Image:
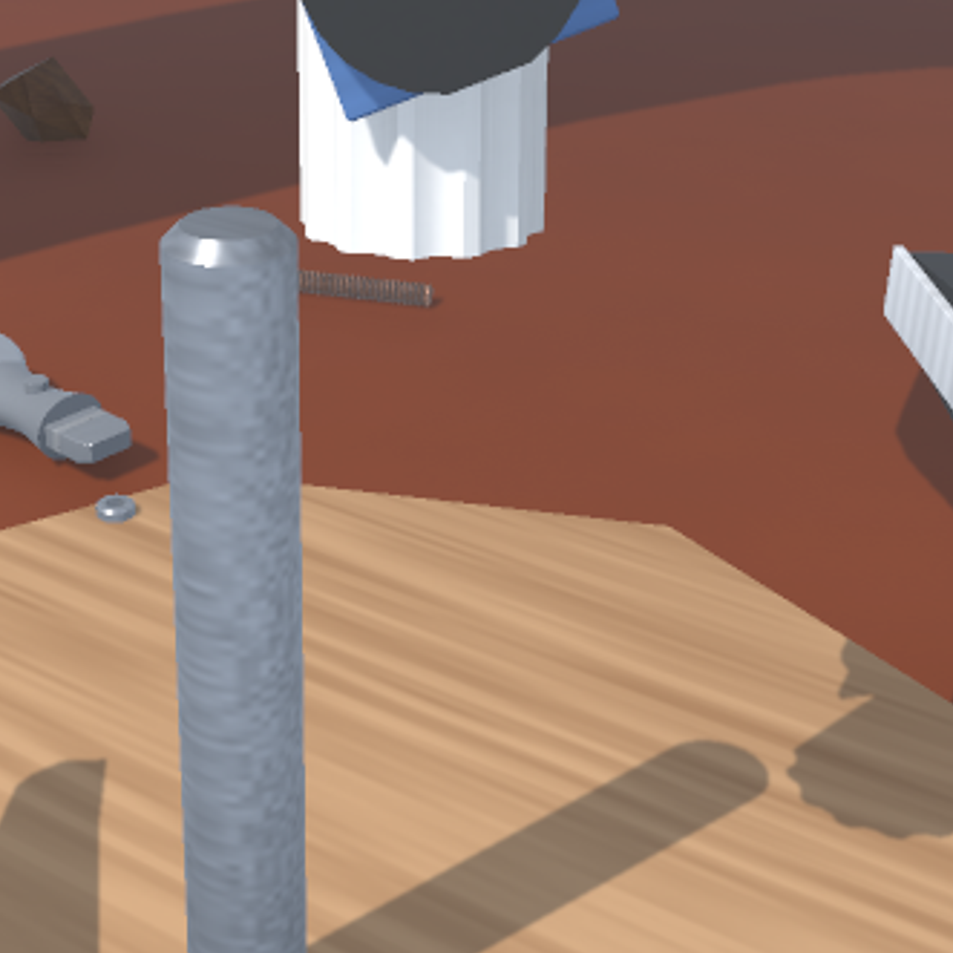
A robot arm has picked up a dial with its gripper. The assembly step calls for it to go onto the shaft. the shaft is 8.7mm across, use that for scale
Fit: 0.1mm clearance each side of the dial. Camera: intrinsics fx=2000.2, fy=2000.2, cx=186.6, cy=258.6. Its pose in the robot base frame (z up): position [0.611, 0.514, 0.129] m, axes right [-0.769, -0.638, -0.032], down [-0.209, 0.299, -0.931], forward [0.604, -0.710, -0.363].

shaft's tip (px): [228, 223]
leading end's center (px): [421, 224]
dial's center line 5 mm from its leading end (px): [421, 145]
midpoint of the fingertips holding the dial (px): [461, 42]
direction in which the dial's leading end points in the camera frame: [0.03, 0.96, 0.29]
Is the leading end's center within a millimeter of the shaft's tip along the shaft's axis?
yes
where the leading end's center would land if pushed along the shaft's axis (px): [421, 233]
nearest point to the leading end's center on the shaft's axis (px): [227, 213]
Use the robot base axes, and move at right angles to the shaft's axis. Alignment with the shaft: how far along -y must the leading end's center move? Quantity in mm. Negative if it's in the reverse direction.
-5.3
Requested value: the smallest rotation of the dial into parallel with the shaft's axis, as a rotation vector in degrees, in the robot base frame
[-3, -3, 0]
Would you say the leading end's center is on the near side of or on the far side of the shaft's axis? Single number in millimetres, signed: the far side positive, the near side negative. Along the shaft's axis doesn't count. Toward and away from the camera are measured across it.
-2.2
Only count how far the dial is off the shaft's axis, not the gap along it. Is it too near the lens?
Yes
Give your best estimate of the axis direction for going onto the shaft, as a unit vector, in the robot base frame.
[0.00, 0.00, -1.00]
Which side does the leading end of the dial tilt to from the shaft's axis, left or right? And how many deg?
0°
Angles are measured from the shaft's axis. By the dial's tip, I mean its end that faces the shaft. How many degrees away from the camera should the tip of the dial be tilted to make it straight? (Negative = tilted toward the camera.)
4°
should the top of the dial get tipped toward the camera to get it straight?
yes
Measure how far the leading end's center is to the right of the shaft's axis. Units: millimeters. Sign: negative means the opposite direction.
12.0
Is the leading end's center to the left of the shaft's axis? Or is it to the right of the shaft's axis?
right
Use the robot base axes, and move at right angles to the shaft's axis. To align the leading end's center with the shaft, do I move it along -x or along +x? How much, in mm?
+x, 11.0 mm
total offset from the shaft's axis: 12.2 mm
